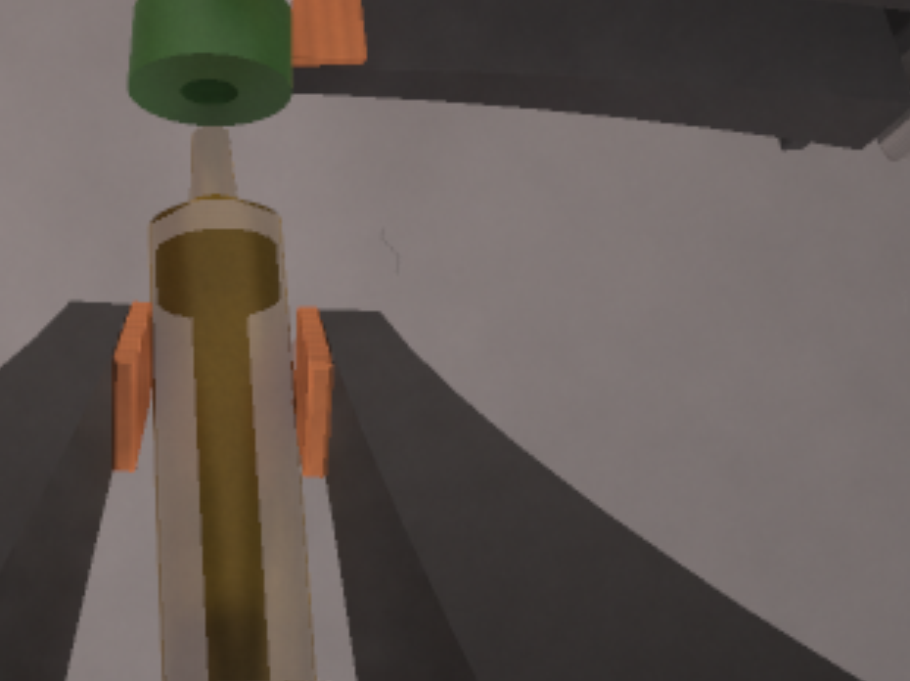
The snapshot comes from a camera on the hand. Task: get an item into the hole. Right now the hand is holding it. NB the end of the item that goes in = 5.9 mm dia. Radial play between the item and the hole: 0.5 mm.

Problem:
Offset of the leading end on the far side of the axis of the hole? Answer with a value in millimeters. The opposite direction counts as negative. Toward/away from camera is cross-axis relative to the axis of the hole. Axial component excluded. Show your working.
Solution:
Leading end at (210, 134), hole at (209, 92)
Gap along the axis ≈ 2.2 mm
Pushed straight in, it lands at (210, 118)
Its miss has a component of 26.3 px further from the camera
Scale that way ≈ 3.46 px/mm
Offset = 26.3 / 3.46 = 7.6 mm
Final answer: 7.6
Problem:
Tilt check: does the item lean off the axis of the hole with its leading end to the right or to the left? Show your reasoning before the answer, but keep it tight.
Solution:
Leading end at (210, 134)
50 mm back along its center line: (231, 536)
If it were straight, that would be at (194, 539)
The difference has a component of 36.4 px to the right
At about 9.15 px/mm, that's 36.4 / 9.15 = 4.0 mm
Its back end leans asin(4.0 / 50) = 5° that way, so its leading end points to the left
Final answer: Left
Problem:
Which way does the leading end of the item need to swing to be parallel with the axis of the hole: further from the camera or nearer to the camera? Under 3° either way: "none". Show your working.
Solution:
If it were straight, the item would be seen about 66° from end-on
It's seen about 62° from end-on
Its back end leans 66 - 62 = 4° nearer to the camera, so its leading end points further from the camera
Final answer: Nearer
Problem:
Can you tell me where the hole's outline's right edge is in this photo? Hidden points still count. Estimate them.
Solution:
(238, 93)
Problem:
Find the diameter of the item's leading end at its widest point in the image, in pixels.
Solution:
37
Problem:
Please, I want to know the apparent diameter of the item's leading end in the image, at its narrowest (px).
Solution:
18
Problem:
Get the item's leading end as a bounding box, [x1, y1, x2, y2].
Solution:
[191, 125, 228, 143]
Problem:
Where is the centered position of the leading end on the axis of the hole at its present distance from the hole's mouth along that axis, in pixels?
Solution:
(208, 108)
